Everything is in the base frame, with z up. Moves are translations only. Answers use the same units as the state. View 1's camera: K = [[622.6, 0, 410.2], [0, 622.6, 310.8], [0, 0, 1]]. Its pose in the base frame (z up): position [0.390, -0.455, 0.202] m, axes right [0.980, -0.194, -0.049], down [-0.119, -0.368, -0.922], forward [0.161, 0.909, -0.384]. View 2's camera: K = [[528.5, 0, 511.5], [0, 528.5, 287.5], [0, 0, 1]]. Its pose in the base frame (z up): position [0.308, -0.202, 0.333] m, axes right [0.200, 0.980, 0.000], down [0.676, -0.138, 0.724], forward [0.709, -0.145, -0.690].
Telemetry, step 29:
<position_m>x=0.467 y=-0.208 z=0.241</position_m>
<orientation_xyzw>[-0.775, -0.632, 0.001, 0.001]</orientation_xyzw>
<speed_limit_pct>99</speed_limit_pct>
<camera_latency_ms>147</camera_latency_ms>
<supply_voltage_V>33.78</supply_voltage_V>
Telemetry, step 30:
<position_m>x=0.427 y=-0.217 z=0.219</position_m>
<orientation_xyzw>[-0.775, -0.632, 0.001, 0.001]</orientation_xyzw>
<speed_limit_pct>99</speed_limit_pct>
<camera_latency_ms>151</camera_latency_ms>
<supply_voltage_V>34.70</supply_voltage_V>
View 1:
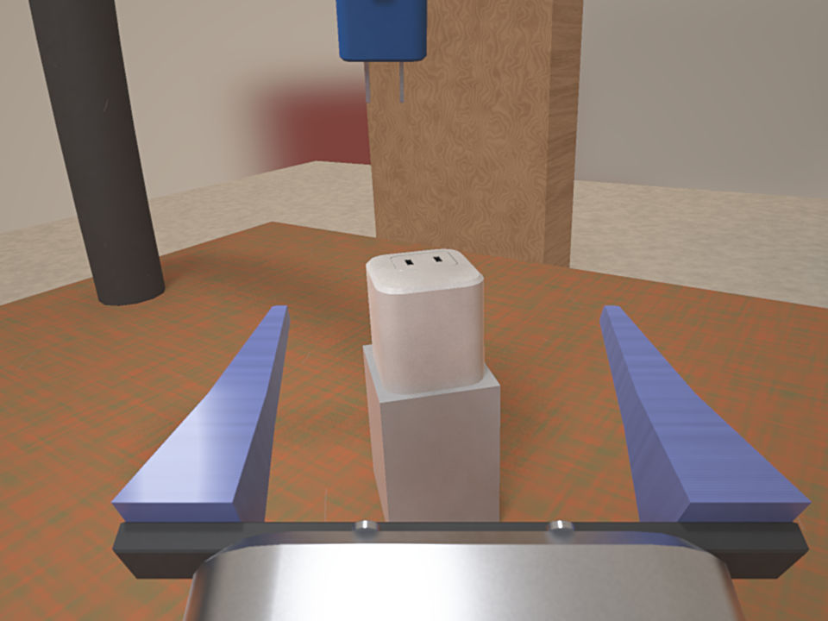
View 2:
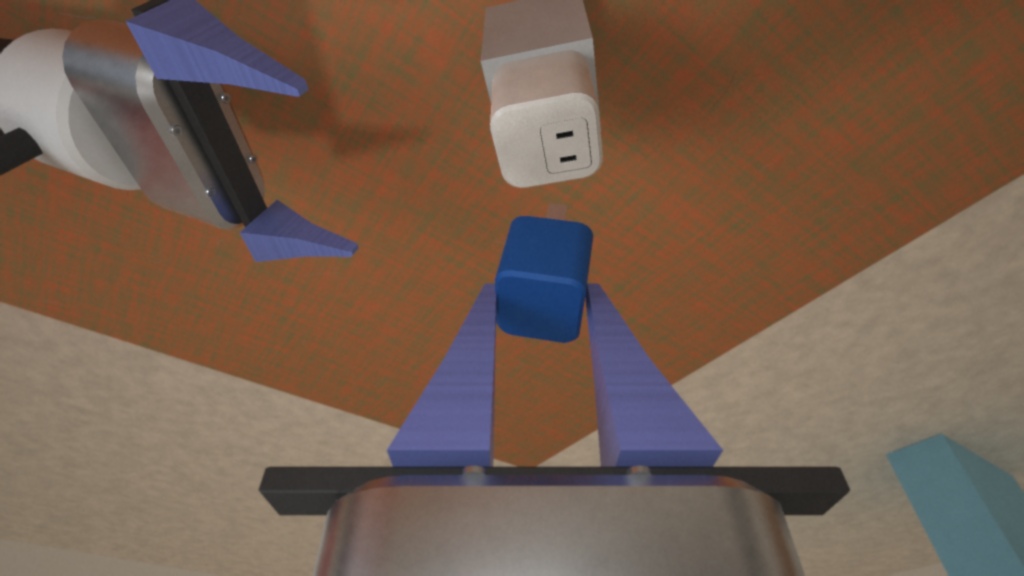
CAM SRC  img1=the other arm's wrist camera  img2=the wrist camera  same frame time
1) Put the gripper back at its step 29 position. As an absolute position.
x=0.467 y=-0.208 z=0.241

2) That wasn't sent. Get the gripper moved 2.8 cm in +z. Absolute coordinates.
x=0.427 y=-0.217 z=0.247

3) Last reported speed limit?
99%
